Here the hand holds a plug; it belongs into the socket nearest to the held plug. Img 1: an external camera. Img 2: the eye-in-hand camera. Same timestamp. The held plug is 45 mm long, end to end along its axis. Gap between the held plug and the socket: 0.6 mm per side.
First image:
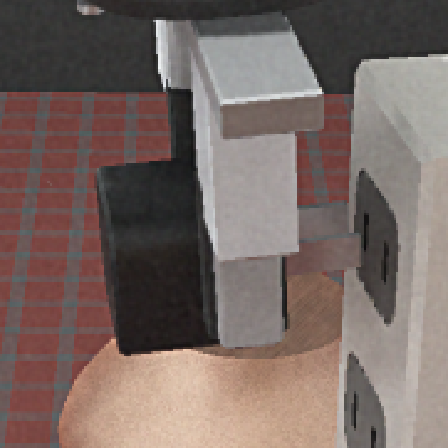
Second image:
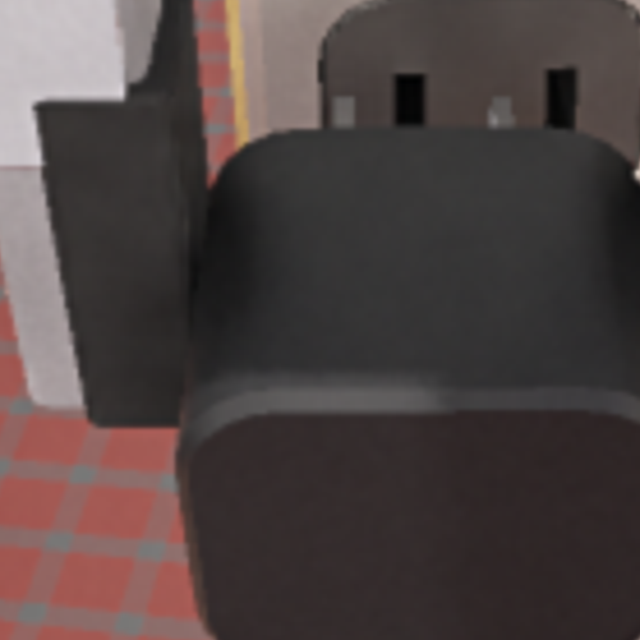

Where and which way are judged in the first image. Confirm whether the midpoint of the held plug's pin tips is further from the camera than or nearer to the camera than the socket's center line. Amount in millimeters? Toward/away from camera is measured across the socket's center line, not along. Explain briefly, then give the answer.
The first image: leading end at (354,233), socket at (375,246)
The second image: leading end at (422,125), socket at (485,109)
Let g be the gap along the axis, d the offset away from the first image's camera, and s the offset downward in the first image
s ≈ -2.7 mm
In the first image it looks 3.5 mm out along the axis: 0.96 g + 0.27 d = 3.5
In the second image it looks -5.4 mm across the axis (right is positive): -0.96 d + 0.27 s = -5.4
Solving: g = 2.3 mm, d = 4.9 mm
Answer: 4.9 mm further
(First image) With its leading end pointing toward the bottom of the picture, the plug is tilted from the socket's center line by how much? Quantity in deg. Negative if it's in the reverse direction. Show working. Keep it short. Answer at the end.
Leading end at (354,233)
30 mm back along its center line: (190,252)
If it were straight, that would be at (191,246)
The difference has a component of 5.2 px toward the bottom of the picture
At about 5.64 px/mm, that's 5.2 / 5.64 = 0.9 mm
Its back end leans asin(0.9 / 30) = 2° that way, so its leading end points toward the top of the picture
Answer: -2
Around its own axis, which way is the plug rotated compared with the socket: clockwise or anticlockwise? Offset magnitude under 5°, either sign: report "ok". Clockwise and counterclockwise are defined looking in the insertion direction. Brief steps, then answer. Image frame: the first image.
Across its leading end, its midline runs from (354,217) to (354,248)
Matched to the socket, that would run from (354,217) to (354,249)
So it's rolled about 1° clockwise
Answer: ok
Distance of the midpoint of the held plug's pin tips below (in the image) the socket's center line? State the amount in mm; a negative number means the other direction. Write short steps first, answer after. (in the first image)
Leading end at (354,233), socket at (375,246)
Gap along the axis ≈ 2.3 mm
Pushed straight in, it lands at (366,232)
Its miss has a component of 14.9 px toward the top of the picture
Scale that way ≈ 5.59 px/mm
Offset = 14.9 / 5.59 = 2.7 mm
Answer: -2.7
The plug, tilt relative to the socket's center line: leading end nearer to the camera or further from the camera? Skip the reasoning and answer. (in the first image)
Nearer
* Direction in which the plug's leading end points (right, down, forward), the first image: [0.99, -0.12, 0.10]
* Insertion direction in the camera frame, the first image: [0.98, -0.10, 0.19]
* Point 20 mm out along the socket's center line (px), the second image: (516,251)
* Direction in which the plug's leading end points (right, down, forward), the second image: [0.01, -0.68, 0.74]
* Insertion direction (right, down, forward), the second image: [-0.06, -0.62, 0.78]
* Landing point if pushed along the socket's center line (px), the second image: (420,110)
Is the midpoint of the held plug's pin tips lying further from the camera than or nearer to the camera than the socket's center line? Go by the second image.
Nearer
